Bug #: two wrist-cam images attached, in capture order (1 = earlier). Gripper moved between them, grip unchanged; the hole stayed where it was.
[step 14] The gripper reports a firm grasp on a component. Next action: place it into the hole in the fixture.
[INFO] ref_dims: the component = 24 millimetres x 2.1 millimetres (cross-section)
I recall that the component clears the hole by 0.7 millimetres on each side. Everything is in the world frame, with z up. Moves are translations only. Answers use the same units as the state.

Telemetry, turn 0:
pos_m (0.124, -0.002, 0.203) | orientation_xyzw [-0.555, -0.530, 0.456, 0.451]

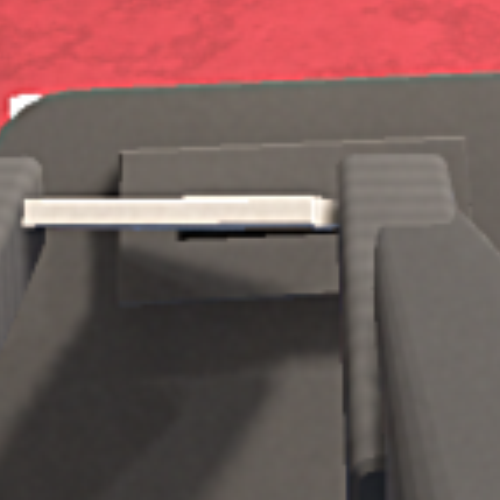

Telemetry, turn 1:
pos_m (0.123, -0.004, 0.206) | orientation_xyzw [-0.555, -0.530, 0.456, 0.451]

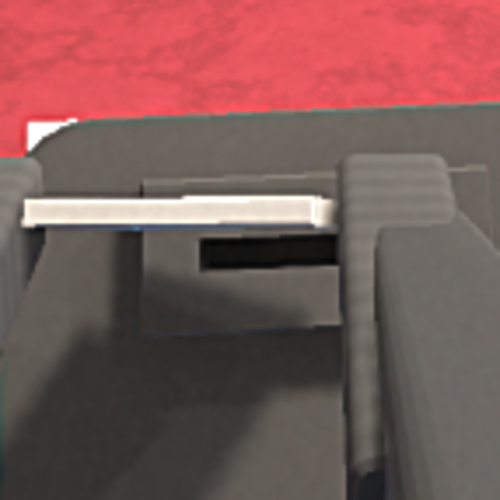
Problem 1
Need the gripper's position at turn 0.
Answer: (0.124, -0.002, 0.203)
